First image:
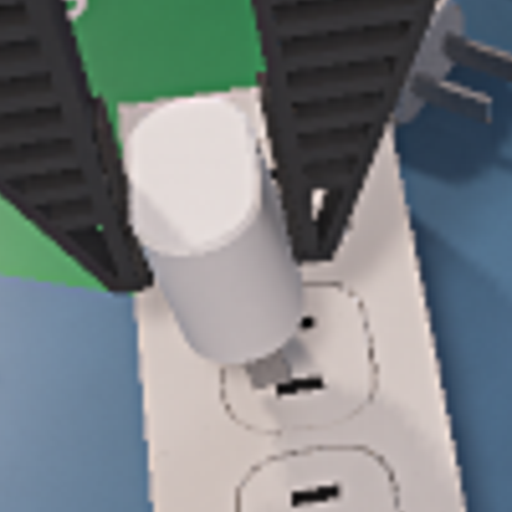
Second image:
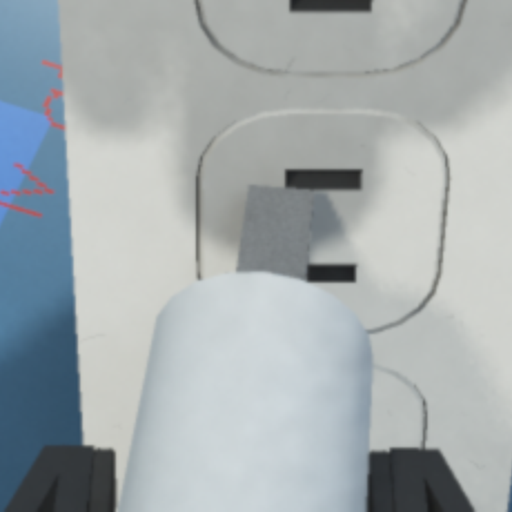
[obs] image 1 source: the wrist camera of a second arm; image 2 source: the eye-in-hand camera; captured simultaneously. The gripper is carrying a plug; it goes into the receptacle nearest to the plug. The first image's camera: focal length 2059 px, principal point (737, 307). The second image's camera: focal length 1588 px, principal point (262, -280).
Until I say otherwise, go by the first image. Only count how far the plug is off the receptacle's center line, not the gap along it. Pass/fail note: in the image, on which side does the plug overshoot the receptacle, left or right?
Left

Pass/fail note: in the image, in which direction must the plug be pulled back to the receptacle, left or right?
Right

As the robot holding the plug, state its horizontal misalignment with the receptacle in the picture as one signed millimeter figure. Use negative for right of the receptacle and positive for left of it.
+4.1 mm

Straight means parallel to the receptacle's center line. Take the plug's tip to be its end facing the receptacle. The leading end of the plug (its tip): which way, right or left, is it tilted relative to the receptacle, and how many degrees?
Right, 7°
